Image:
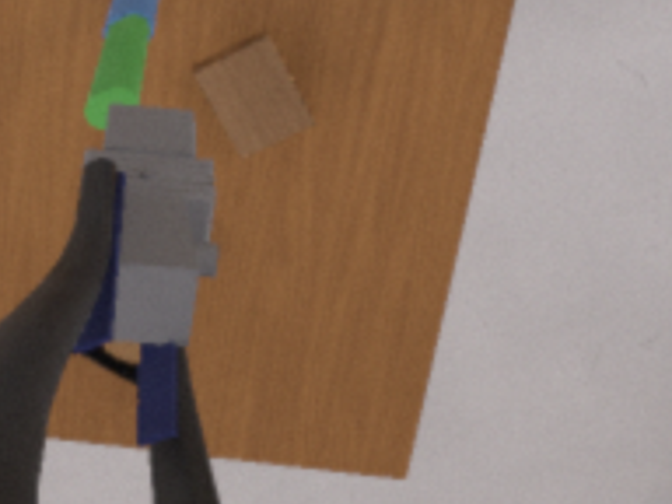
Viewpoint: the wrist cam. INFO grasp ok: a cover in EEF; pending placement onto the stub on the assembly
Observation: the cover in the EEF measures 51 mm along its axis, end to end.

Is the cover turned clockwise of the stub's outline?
Yes.
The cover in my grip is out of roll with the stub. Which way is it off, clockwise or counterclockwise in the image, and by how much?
Clockwise, by 32°.
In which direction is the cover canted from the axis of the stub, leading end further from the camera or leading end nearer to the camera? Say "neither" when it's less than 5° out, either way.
Nearer
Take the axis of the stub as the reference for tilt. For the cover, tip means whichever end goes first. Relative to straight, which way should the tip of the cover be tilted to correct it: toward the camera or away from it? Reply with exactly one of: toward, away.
away
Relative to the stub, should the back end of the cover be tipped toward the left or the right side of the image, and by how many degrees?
Toward the left side, 3 degrees
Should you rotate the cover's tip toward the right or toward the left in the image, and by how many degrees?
Toward the right, 3°
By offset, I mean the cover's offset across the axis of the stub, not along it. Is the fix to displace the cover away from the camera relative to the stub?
Yes
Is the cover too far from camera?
No
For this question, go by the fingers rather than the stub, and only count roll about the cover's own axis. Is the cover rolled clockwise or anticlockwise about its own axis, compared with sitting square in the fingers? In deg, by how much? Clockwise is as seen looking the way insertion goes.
Clockwise, 32°
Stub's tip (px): (111, 108)
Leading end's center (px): (149, 134)
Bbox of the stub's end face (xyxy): [84, 87, 138, 129]
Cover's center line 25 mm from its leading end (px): (145, 207)
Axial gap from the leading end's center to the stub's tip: 25.0 mm
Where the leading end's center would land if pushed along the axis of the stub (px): (154, 91)
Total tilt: 9°
